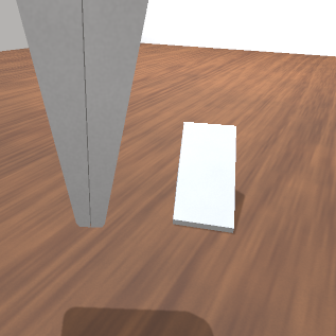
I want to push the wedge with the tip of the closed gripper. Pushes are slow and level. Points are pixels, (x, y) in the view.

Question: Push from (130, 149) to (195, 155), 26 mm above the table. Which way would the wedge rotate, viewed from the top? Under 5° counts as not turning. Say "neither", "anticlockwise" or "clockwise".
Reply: neither
